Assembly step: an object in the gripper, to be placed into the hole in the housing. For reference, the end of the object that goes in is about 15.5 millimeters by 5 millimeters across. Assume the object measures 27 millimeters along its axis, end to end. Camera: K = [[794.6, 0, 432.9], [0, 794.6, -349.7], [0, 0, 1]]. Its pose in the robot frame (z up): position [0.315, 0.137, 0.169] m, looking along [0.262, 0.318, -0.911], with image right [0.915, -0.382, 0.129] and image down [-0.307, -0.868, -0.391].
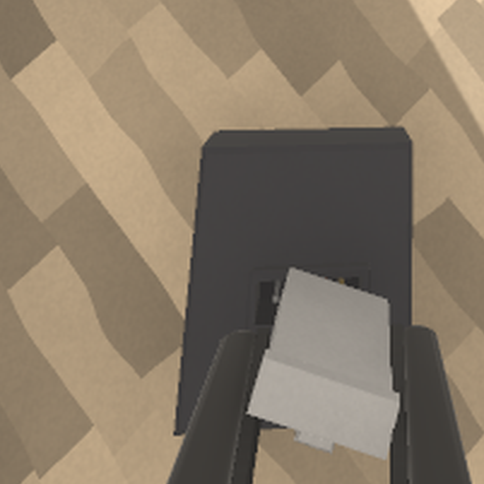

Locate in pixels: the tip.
(333, 301)
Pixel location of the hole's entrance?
(309, 300)
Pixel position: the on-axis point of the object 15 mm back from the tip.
(329, 353)
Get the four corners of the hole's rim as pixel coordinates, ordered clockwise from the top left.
(257, 281), (362, 277), (361, 320), (254, 325)
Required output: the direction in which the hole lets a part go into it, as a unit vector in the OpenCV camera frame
[-0.13, 0.39, 0.91]
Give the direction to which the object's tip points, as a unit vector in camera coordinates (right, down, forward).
[-0.08, 0.32, 0.94]
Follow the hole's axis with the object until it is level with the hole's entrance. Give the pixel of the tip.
(333, 300)
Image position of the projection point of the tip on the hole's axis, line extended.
(309, 302)
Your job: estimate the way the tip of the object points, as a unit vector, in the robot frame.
[0.08, 0.05, -1.00]
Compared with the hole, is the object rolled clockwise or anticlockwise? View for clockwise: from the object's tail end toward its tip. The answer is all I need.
Clockwise
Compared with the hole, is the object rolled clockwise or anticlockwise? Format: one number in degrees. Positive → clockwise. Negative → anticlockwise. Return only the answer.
16.4
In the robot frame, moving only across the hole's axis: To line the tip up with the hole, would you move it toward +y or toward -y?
+y
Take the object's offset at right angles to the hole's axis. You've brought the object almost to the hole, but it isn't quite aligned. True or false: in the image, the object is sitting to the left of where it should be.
False
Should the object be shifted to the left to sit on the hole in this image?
Yes
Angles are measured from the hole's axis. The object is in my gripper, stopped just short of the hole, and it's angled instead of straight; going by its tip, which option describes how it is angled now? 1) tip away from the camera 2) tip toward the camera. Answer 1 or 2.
2
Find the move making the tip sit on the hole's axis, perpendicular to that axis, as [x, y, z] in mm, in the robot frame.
[-3.3, 1.5, 0.0]
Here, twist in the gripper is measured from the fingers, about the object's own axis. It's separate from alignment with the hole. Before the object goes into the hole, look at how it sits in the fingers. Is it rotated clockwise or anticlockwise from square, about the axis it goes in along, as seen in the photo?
It's rotated clockwise from square.
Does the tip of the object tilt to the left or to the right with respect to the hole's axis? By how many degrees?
3.2° right
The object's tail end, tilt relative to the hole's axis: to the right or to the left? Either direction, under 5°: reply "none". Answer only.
none
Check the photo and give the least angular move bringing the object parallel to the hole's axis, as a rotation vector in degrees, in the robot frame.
[-3, 4, 0]
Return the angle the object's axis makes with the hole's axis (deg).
5.4
